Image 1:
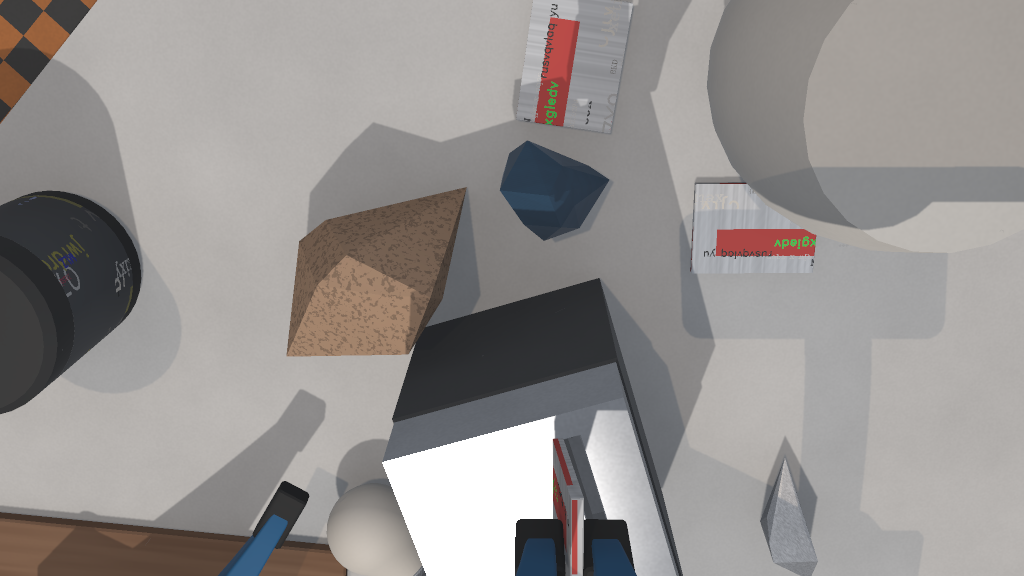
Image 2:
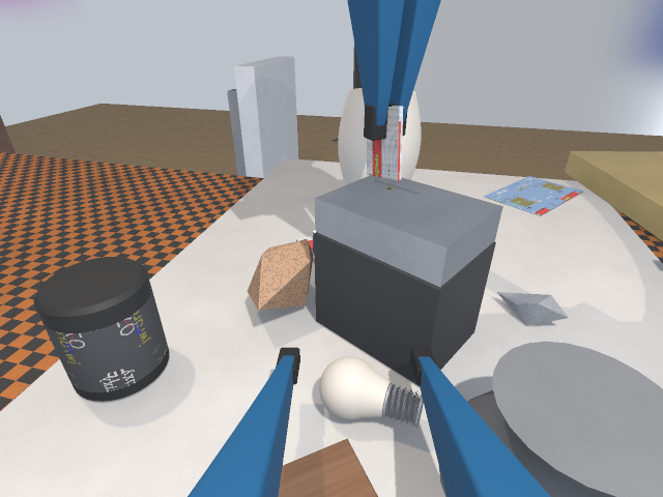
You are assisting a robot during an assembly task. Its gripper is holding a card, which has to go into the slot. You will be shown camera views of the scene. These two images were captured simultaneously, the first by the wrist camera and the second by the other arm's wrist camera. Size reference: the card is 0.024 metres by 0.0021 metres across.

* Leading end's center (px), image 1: (557, 497)
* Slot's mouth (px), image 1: (588, 493)
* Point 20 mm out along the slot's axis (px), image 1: (594, 552)
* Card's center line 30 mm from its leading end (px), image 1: (575, 564)
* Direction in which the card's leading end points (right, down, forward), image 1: [-0.05, -0.14, 0.99]
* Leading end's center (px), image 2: (383, 177)
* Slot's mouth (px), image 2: (395, 186)
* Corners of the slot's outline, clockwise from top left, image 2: (372, 180), (376, 178), (420, 191), (415, 194)
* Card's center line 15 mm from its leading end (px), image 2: (383, 145)
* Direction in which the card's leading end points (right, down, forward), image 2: [0.03, 0.94, 0.33]
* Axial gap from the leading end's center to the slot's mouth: 4.9 mm
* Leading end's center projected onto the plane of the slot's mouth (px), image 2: (382, 187)
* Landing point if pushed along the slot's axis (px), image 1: (557, 484)
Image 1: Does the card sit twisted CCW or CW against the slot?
It sits twisted 17° CW.
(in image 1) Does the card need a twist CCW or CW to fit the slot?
It needs a 17° twist CCW.
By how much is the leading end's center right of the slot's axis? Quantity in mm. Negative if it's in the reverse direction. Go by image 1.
-6.1
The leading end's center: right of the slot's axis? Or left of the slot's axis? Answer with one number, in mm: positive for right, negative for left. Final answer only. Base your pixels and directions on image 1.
-6.1
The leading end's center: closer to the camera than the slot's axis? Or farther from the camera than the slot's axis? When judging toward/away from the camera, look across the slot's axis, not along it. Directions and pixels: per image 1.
Closer
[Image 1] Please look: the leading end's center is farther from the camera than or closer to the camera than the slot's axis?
Closer
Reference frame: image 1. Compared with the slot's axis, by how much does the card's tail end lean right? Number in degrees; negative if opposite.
5
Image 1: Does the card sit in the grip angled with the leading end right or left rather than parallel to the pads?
Left
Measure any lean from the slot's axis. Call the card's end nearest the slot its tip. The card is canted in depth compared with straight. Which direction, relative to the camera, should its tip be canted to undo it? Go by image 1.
Toward the camera
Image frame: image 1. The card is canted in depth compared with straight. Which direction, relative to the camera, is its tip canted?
Away from the camera
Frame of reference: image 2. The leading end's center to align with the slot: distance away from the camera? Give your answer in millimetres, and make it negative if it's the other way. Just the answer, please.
2.4
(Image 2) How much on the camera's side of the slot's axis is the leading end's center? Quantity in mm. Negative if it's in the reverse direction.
2.4
